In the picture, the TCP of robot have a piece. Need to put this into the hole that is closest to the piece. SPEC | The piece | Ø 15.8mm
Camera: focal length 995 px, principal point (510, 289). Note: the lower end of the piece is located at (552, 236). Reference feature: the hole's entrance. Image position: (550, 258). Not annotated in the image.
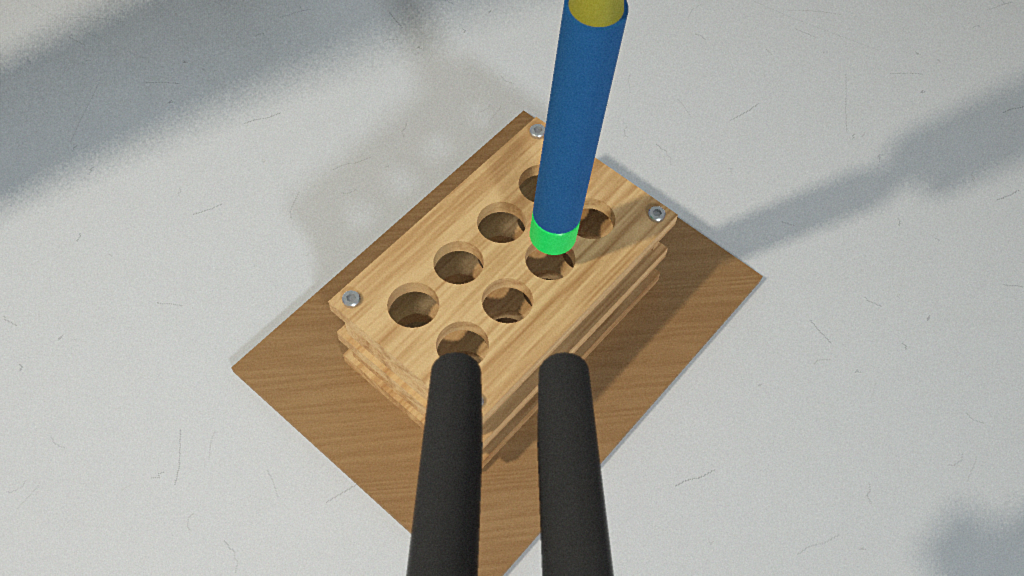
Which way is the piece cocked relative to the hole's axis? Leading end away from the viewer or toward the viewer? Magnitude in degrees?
away, 1°

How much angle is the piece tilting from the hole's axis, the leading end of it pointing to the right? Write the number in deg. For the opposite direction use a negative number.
-2

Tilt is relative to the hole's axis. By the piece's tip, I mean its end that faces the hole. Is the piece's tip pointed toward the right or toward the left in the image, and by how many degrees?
Toward the left, 2°

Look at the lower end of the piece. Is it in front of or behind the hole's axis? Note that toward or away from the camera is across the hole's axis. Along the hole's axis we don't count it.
behind

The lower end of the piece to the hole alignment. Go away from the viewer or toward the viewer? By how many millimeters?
toward, 1.2 mm

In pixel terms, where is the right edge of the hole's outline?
(575, 261)

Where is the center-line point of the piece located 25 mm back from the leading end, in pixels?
(560, 194)

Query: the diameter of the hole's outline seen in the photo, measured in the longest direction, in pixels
50 px

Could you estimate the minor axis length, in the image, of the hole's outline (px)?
43 px

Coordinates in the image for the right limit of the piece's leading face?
(572, 238)

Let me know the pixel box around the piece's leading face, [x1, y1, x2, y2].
[532, 219, 572, 253]

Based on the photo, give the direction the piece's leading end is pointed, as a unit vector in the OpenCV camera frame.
[-0.06, 0.48, 0.88]

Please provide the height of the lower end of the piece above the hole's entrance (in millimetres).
12.2 mm

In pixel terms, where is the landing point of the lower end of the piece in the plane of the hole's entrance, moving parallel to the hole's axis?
(550, 255)

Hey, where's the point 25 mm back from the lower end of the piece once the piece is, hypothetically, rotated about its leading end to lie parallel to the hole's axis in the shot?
(557, 192)
